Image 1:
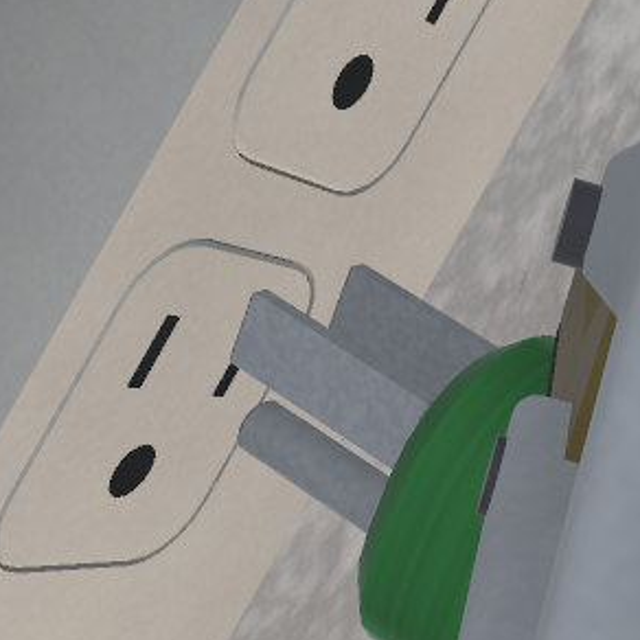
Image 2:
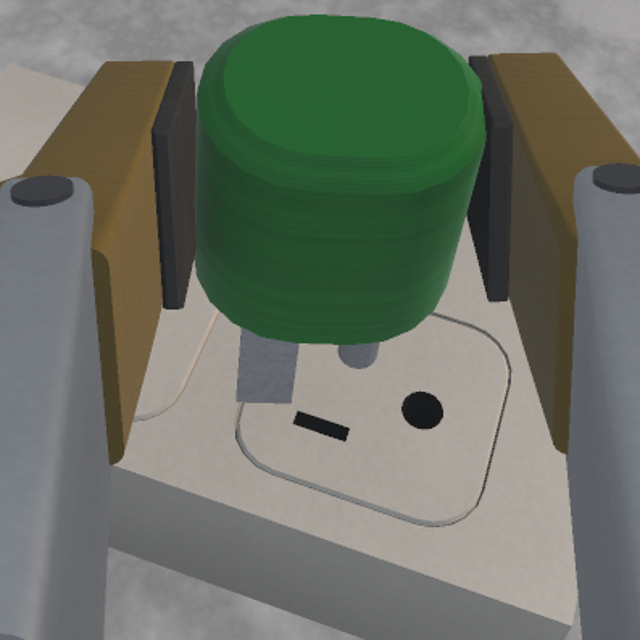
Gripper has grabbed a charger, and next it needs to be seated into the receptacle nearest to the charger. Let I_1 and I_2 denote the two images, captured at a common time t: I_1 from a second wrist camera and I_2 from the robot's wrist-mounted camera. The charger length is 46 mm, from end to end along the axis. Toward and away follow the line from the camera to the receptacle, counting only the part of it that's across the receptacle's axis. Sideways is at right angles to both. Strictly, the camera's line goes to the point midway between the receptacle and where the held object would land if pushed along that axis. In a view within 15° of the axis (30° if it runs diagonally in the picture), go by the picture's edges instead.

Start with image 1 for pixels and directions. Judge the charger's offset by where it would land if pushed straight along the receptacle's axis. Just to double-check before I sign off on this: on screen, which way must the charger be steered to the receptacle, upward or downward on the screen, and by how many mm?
Downward, 8.2 mm
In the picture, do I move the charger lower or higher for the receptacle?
Move it lower in the picture.
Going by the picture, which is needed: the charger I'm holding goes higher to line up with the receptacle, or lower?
lower
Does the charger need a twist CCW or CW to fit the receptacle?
It needs a 19° twist CW.
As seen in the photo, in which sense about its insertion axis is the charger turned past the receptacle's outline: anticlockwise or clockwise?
anticlockwise
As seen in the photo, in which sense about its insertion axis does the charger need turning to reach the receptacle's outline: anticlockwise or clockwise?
clockwise
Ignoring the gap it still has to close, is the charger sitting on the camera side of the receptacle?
Yes
